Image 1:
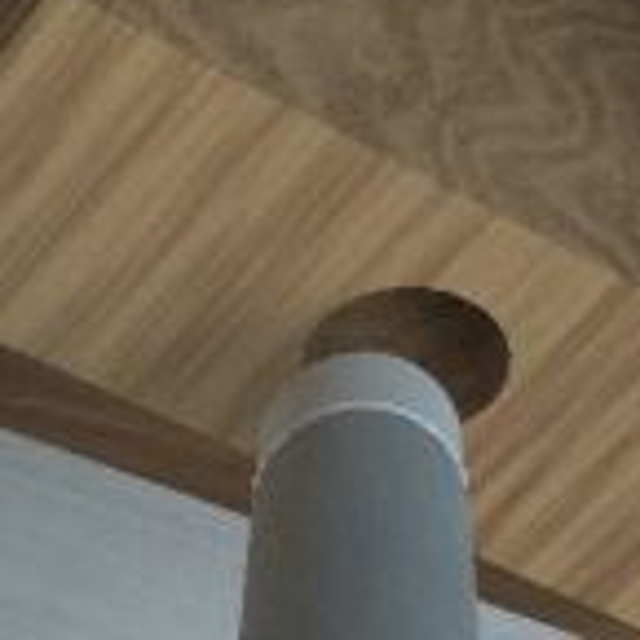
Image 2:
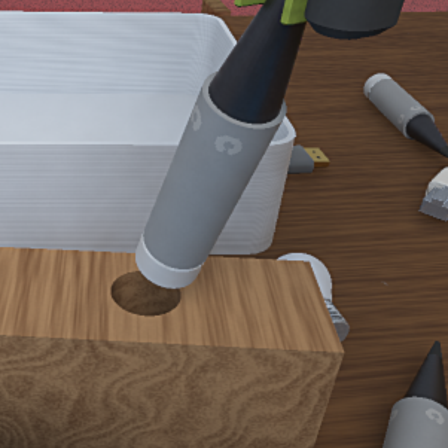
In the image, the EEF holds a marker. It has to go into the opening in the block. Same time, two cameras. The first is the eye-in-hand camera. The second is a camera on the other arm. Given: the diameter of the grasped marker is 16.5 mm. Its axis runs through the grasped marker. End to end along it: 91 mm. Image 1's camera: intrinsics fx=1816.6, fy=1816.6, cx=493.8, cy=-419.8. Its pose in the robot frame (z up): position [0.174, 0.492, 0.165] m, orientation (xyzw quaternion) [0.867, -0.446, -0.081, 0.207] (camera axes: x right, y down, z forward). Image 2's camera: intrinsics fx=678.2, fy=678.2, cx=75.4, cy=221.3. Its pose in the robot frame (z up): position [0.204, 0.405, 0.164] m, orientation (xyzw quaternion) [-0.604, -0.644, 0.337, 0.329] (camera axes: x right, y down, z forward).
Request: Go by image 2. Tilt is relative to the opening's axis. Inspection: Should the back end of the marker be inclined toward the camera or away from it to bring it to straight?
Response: The back end should be inclined 15.6° away from the camera.
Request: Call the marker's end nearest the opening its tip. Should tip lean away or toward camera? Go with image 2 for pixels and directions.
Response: toward
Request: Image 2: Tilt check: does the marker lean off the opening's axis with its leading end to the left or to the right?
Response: left
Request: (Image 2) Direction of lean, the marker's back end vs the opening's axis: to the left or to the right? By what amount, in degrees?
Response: right, 11.5°
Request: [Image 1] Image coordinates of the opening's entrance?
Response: [407, 363]
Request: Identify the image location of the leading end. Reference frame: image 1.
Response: [360, 440]
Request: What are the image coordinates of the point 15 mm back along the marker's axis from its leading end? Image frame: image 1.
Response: [359, 559]
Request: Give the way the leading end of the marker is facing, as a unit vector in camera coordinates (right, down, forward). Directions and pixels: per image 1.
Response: [-0.07, -0.11, 0.99]
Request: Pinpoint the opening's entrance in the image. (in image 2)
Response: [145, 292]
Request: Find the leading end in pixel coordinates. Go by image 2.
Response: [166, 262]
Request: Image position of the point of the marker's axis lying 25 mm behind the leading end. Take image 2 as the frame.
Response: [196, 198]
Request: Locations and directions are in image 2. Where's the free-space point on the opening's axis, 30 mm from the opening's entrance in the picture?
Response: [155, 193]
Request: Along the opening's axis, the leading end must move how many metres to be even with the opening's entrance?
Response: 0.010 m
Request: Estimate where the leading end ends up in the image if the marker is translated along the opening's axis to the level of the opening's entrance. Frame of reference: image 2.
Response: [162, 292]
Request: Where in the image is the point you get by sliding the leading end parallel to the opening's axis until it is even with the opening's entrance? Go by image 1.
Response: [362, 345]
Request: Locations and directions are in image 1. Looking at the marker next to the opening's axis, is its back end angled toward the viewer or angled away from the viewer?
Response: toward
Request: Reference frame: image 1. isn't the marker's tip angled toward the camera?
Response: no
